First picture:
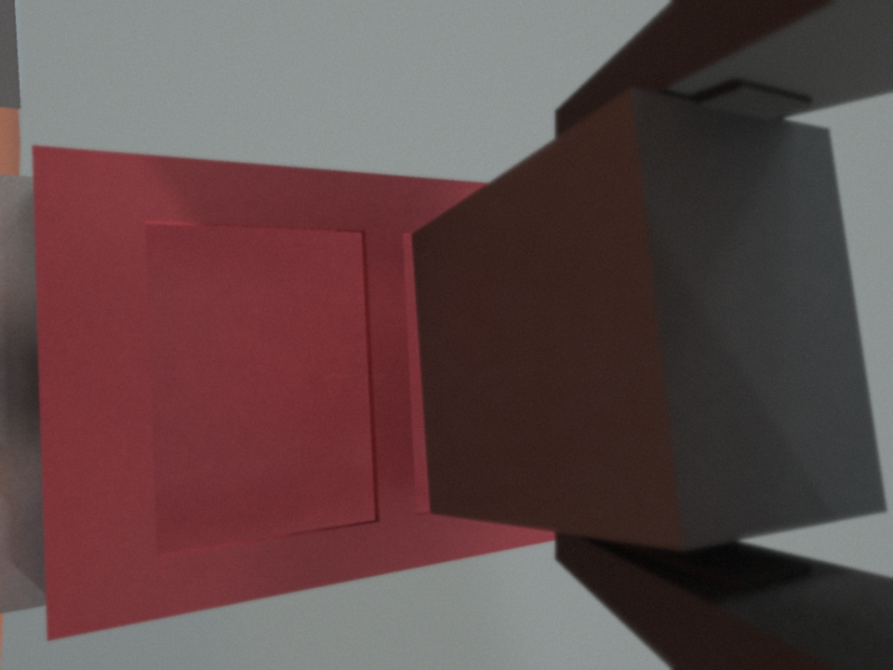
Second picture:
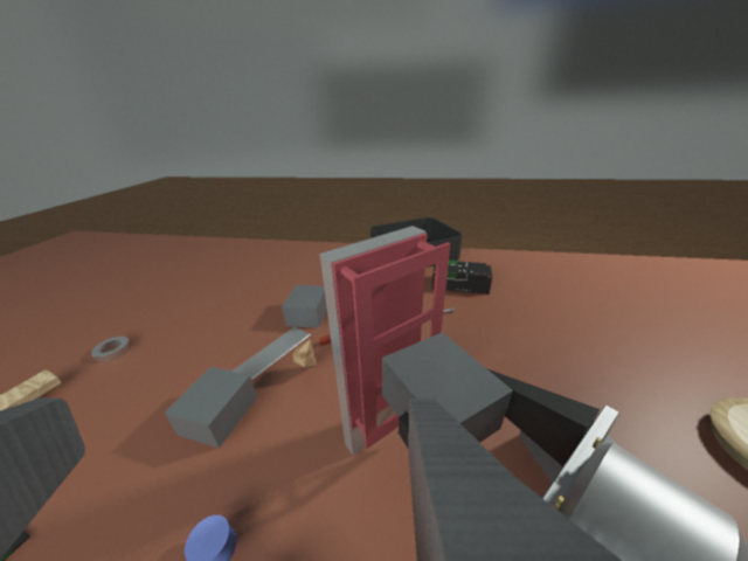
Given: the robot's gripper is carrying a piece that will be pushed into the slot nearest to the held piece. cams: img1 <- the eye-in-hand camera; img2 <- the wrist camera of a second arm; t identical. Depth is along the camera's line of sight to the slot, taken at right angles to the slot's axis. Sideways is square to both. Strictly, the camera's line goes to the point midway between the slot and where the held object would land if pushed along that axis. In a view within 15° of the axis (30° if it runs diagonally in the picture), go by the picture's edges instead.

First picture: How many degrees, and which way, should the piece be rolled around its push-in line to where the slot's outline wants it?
2° counterclockwise.
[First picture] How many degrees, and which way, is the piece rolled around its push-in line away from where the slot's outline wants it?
2° clockwise.
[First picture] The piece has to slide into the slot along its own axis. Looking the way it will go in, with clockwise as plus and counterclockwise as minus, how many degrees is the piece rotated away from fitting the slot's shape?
+2°
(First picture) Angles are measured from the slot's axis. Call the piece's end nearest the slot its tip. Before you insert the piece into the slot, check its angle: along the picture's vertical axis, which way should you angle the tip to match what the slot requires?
Up
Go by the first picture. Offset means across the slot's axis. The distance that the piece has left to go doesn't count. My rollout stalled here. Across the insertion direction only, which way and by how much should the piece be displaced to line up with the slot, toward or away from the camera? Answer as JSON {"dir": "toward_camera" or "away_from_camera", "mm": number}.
{"dir": "away_from_camera", "mm": 2.8}
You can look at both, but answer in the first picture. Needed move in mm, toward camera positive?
-2.8 mm
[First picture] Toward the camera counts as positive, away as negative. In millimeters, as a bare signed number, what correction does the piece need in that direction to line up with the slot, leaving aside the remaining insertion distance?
-2.8
